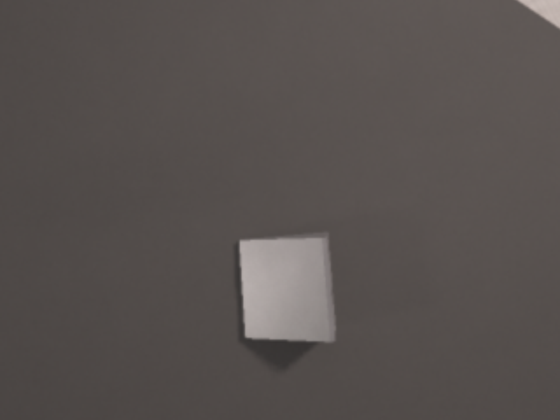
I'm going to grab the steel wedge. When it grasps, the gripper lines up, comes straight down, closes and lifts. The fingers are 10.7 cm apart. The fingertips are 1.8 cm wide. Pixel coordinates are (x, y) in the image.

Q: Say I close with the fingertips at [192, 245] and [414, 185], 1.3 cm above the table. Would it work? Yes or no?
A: No
